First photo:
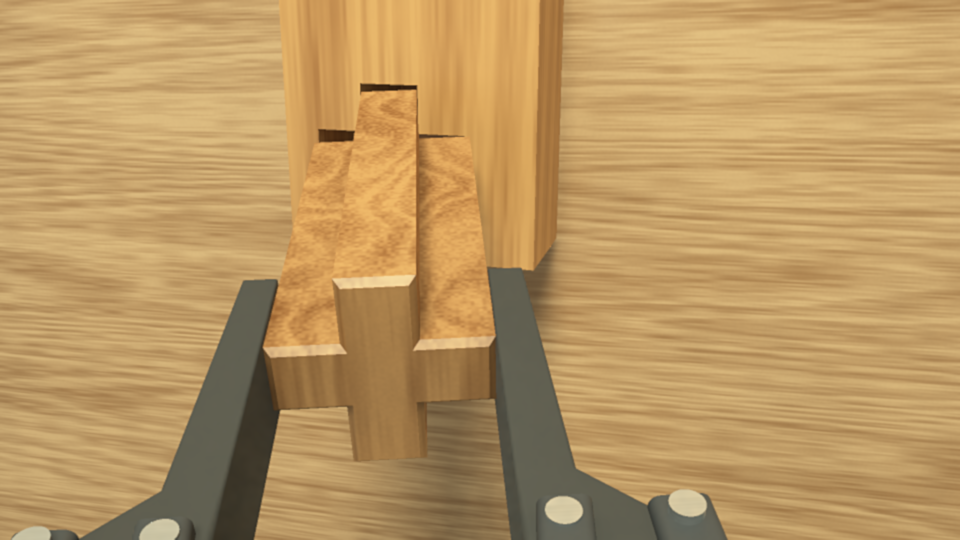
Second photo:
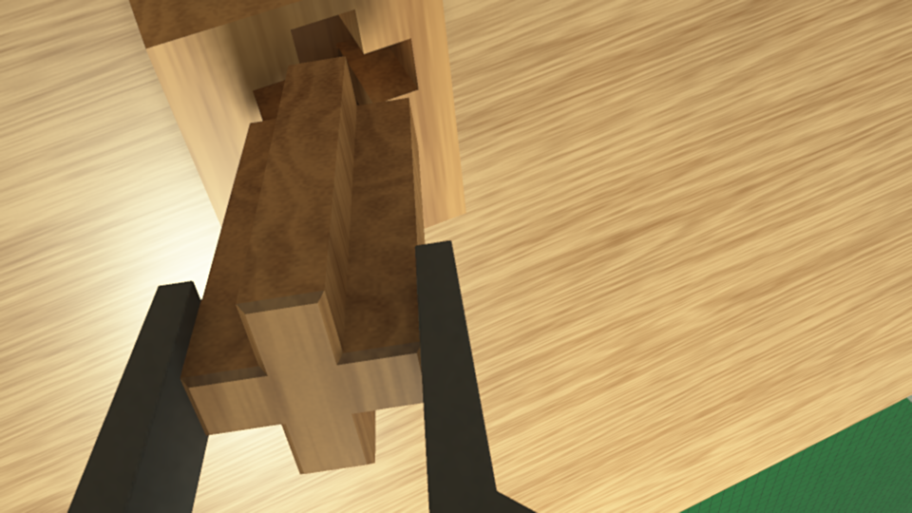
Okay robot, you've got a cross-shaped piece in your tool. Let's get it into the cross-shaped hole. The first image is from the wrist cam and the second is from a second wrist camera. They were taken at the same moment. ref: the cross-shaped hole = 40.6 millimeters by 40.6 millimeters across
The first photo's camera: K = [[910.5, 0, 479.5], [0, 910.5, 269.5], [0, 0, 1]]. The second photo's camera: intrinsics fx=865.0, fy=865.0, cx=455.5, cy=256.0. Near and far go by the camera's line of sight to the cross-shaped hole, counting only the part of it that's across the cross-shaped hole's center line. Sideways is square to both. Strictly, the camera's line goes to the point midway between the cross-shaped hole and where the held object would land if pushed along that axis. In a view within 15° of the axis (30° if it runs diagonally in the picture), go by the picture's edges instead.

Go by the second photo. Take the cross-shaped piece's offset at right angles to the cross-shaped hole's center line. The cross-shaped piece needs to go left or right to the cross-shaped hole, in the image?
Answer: Right
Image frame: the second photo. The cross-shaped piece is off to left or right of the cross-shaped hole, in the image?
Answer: Left
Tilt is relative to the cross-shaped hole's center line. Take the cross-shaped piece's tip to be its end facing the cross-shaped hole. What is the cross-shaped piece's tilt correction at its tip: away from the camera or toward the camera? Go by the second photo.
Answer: The tip needs 17° toward the camera.
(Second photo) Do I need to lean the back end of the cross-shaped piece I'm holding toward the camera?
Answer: No.
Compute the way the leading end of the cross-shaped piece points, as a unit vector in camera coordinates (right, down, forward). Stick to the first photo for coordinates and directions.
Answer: [-0.06, -0.51, 0.86]
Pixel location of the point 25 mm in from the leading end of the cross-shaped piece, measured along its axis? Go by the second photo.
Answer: [330, 186]
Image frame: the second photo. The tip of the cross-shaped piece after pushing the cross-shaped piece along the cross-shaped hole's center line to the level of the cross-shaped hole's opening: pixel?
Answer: [320, 105]
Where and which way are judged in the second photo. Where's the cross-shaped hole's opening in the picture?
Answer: [339, 90]
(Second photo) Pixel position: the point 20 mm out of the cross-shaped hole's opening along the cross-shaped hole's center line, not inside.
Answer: [367, 136]
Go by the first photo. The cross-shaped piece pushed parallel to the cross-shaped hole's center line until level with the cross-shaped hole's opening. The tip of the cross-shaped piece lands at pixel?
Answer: [410, 154]
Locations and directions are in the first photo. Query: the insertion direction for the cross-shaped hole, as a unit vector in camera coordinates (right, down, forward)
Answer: [0.26, -0.29, 0.92]
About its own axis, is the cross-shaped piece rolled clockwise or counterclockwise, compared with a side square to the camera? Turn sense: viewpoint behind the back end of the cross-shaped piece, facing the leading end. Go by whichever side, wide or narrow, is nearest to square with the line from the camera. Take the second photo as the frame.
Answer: counterclockwise
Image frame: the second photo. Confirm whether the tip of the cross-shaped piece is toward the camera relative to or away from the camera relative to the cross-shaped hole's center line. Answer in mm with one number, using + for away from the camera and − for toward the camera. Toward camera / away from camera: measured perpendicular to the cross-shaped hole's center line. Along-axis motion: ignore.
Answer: 1
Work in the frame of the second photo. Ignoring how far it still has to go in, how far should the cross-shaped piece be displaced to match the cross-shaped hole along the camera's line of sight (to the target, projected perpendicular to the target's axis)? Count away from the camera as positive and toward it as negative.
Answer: -1 mm
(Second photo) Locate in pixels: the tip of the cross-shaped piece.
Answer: [335, 132]
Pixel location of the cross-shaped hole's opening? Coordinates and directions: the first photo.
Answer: [390, 162]
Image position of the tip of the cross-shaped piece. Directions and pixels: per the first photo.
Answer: [394, 162]
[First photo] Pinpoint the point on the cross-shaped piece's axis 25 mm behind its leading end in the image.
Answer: [391, 207]
